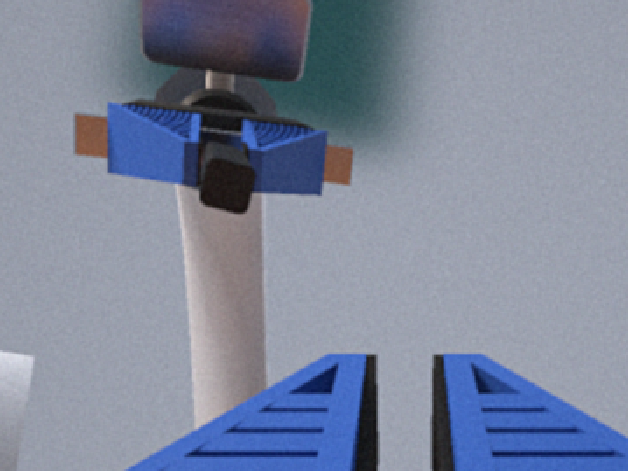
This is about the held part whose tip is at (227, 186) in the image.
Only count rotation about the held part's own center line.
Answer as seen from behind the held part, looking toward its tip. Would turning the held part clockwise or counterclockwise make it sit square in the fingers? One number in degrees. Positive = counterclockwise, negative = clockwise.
-9
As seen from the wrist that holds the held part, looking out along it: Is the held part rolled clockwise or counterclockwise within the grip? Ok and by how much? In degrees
Counterclockwise, 9°
